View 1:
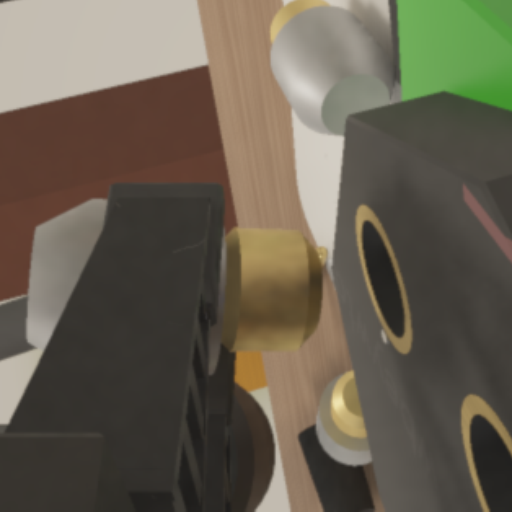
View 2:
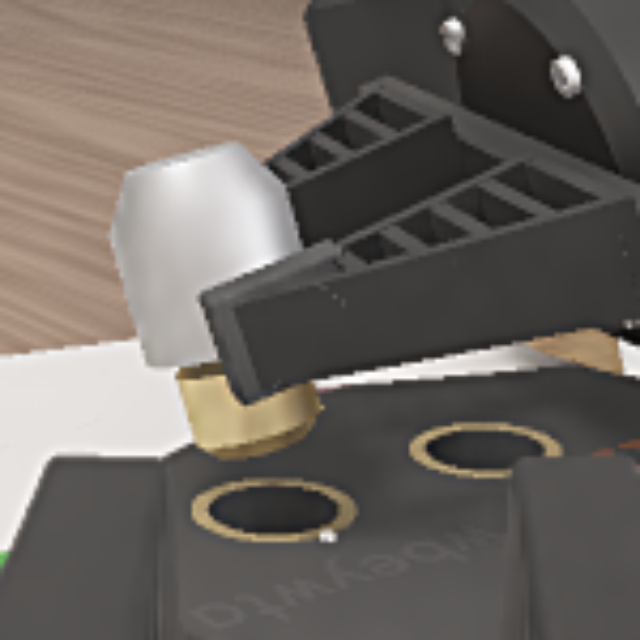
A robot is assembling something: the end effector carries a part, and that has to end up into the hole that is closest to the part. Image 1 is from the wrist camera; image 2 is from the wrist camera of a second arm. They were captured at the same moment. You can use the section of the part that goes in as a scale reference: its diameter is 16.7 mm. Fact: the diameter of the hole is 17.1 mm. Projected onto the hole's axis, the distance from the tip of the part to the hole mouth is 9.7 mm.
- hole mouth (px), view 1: x=382, y=278
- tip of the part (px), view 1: x=313, y=290
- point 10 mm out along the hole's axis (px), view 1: x=315, y=298
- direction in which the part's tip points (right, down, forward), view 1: [0.97, 0.06, 0.22]
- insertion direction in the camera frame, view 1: [0.95, -0.24, 0.20]
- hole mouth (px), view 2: x=273, y=509
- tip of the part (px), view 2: x=263, y=443
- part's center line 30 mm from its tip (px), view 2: x=199, y=219
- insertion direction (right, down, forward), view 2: [-0.01, 0.99, 0.11]
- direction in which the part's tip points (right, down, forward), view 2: [0.26, 0.96, -0.01]
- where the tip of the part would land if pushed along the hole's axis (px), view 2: x=263, y=513
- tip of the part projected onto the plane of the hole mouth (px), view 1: x=377, y=271

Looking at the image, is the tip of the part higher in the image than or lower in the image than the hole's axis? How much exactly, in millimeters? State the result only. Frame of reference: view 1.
higher, 1 mm

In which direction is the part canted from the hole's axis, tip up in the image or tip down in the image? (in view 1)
down

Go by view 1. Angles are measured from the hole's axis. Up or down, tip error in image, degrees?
Down 17°

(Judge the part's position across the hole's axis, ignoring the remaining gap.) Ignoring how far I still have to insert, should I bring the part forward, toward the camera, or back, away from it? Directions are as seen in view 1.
I should bring it forward.

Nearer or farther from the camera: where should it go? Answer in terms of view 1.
nearer

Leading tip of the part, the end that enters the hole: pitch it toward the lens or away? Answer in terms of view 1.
Toward the lens

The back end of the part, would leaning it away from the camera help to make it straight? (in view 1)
Yes

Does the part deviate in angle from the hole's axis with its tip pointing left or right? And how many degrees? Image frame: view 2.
right, 16 deg
